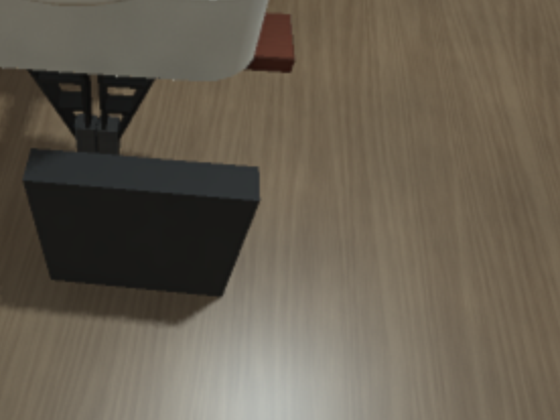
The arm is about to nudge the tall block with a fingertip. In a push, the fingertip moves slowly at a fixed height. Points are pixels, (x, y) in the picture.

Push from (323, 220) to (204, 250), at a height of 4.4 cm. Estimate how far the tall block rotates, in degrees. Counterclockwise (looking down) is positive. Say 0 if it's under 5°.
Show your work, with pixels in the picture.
In the picture, it goes mostly left.
The center of mass is at (138, 232). Projected to the push's height, it's at (139, 218).
The push's line passes below the center of mass.
Pushing left, below the center of mass, turns it clockwise.
Answer: -11
